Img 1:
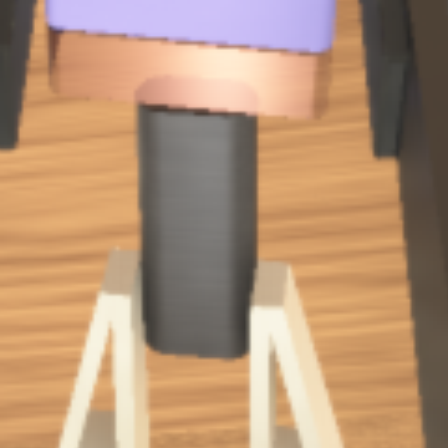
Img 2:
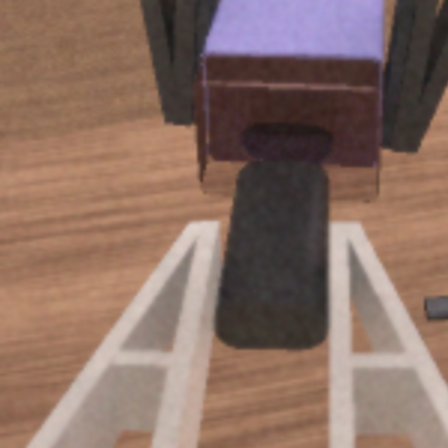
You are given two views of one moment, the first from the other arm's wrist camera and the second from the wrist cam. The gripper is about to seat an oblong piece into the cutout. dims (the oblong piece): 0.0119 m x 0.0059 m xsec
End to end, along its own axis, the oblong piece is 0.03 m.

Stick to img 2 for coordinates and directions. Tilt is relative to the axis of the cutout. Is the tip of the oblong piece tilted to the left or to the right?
The tip is tilted to the left.
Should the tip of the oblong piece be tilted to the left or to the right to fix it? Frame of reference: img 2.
The tip should be tilted to the right.
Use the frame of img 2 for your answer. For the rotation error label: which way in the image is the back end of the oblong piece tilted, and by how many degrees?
Right, 2°
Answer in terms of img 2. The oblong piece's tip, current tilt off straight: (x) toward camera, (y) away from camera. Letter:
y
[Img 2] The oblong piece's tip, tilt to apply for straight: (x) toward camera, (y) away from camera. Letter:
x
